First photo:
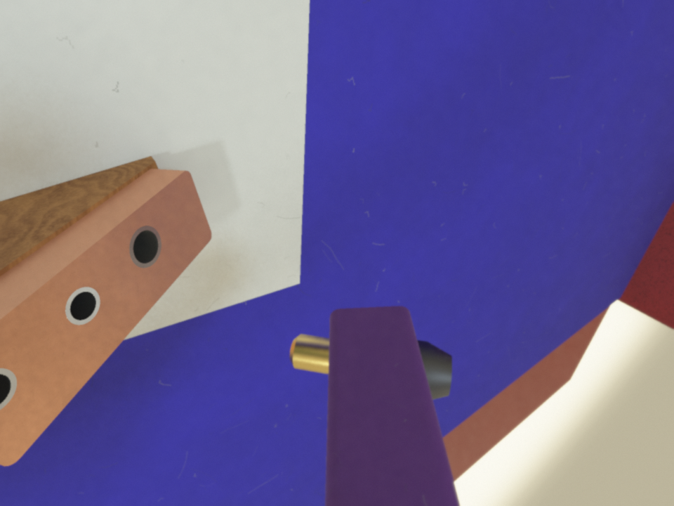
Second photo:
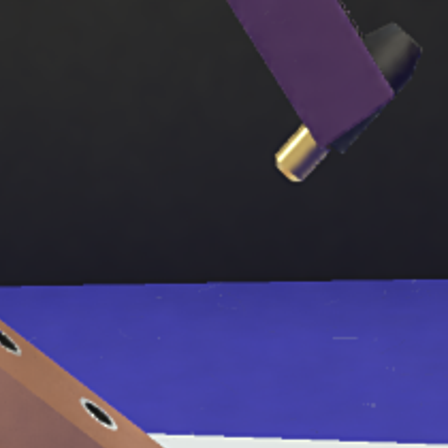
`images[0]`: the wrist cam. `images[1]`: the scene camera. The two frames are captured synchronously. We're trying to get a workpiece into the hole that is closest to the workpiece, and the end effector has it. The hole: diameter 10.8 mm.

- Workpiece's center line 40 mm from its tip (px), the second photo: x=390, y=55
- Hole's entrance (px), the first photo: x=83, y=305
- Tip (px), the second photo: x=285, y=172
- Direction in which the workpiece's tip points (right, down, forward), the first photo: [-0.97, -0.10, 0.22]
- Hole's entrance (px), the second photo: x=98, y=414
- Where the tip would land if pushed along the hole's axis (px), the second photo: x=91, y=408
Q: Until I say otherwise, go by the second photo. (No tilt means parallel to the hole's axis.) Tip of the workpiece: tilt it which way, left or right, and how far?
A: 3° to the right
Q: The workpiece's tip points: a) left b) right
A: a
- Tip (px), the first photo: x=293, y=350
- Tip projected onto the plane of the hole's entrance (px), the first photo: x=77, y=310
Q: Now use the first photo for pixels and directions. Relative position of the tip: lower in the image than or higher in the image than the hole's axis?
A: Lower
